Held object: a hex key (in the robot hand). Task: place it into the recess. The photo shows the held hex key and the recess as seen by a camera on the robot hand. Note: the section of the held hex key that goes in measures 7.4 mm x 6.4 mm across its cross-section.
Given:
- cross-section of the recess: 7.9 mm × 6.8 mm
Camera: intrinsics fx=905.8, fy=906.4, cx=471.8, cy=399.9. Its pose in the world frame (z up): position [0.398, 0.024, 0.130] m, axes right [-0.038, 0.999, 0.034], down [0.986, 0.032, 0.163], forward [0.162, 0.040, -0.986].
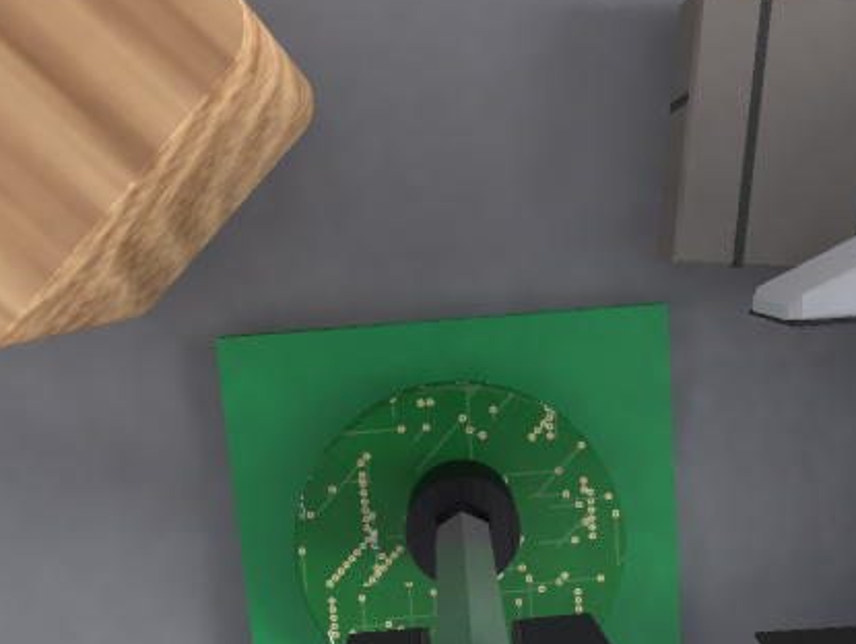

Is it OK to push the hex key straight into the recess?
Yes. It's lined up and straight, so slide it straight in.
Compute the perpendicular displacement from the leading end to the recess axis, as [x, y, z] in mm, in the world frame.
[0.0, 0.0, 0.0]
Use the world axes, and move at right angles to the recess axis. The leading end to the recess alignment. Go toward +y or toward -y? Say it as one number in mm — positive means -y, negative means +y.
0
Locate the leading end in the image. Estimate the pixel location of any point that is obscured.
(463, 538)
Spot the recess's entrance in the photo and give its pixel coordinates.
(463, 532)
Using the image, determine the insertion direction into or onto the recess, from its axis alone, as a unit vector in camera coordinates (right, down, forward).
[-0.03, -0.16, 0.99]
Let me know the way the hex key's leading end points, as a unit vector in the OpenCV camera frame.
[-0.03, -0.16, 0.99]
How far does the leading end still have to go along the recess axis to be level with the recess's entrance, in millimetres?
2 mm
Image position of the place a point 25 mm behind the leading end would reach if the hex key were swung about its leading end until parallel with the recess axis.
(469, 618)
